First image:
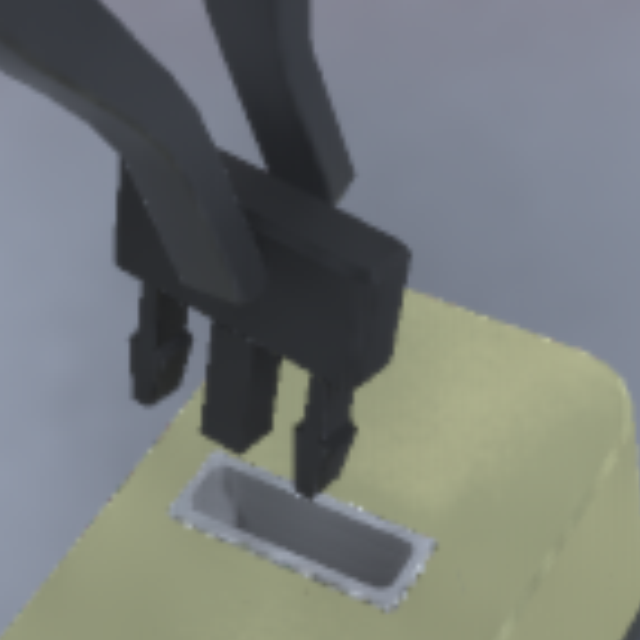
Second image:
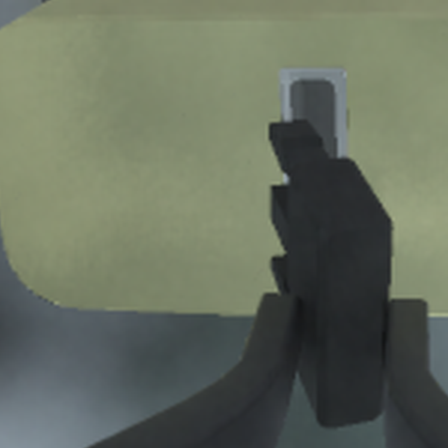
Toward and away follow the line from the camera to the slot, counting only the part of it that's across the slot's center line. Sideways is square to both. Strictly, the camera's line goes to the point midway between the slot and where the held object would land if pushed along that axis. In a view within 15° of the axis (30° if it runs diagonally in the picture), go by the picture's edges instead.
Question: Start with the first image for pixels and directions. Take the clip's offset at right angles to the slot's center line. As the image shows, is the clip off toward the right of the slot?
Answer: No
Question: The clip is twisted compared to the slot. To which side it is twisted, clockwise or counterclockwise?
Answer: Clockwise
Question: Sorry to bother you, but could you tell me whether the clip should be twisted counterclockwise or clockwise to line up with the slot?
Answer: Counterclockwise
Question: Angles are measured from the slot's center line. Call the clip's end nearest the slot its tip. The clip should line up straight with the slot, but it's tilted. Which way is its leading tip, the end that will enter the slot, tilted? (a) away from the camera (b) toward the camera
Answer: b
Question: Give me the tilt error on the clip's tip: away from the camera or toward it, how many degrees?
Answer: Toward the camera, 7°
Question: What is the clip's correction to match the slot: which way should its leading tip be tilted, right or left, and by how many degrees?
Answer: Right, 21 degrees
